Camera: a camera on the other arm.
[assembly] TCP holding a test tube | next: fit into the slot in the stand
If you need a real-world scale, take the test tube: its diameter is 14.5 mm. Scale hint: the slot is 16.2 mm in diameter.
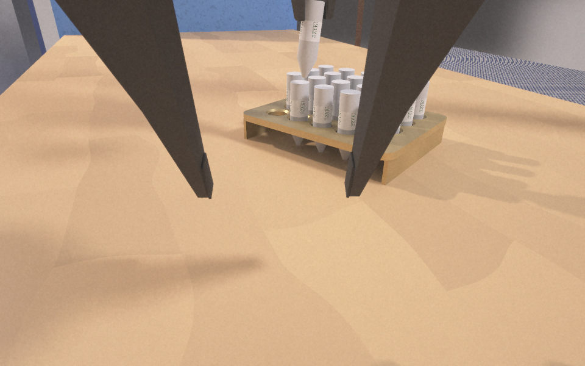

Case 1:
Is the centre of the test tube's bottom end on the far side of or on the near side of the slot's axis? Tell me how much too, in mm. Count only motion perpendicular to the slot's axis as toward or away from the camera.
Can't tell exactly from this view: probably between 28 mm to the near side and 16 mm to the near side. A closer look or another angle would help.

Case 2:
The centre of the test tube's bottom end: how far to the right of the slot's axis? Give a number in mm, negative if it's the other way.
21

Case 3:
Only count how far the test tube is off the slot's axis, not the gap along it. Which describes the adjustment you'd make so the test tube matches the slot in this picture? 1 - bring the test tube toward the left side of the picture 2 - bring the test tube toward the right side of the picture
1

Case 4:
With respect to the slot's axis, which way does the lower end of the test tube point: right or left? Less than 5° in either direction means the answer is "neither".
left

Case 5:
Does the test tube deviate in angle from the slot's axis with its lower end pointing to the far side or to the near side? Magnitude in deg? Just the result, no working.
near side, 3°

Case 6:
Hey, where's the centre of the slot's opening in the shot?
[277, 112]

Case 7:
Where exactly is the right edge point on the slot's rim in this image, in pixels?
[287, 112]

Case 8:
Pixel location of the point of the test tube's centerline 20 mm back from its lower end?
[308, 48]

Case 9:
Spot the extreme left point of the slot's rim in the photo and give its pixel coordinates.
[267, 112]

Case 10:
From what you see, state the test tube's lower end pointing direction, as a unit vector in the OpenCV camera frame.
[-0.12, 0.90, 0.41]

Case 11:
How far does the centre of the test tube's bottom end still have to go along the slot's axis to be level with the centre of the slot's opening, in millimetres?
34 mm

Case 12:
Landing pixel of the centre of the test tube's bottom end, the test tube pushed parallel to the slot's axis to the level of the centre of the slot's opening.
[303, 121]
